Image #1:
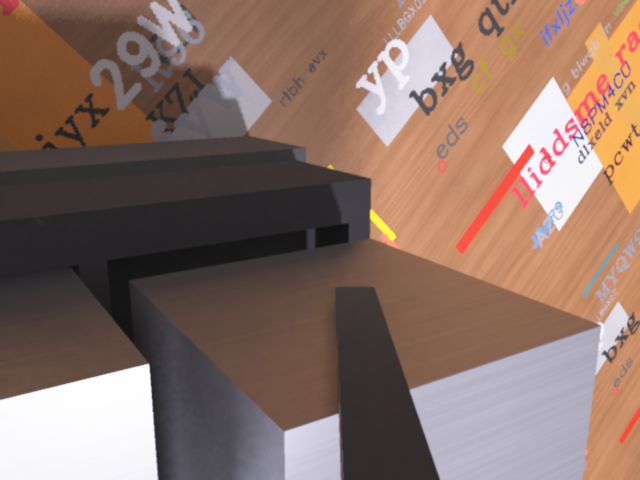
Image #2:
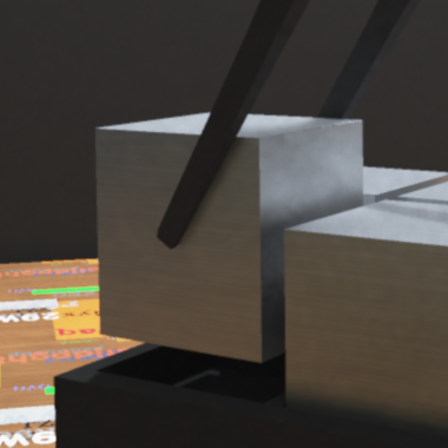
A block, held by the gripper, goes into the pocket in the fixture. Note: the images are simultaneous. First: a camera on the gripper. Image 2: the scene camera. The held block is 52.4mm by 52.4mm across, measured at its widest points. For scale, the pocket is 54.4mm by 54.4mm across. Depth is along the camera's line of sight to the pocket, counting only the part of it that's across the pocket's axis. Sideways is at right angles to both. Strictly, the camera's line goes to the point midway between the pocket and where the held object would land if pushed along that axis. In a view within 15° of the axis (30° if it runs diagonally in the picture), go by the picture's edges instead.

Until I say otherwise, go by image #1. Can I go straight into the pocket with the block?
Yes. It's lined up and straight, so guide it straight in.
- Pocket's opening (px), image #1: (244, 359)
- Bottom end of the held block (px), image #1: (266, 378)
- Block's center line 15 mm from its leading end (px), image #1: (302, 411)
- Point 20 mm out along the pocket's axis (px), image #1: (289, 399)
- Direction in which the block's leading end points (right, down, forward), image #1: [-0.53, -0.23, 0.82]
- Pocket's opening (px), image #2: (235, 360)
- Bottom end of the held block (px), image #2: (234, 326)
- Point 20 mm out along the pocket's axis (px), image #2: (234, 289)
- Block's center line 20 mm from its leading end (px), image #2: (233, 254)
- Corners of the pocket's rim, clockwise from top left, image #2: (95, 370), (212, 326), (368, 351), (263, 403)
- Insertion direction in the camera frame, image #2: [0.01, 1.00, 0.08]
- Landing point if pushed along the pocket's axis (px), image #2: (234, 360)
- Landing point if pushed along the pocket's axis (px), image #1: (245, 360)
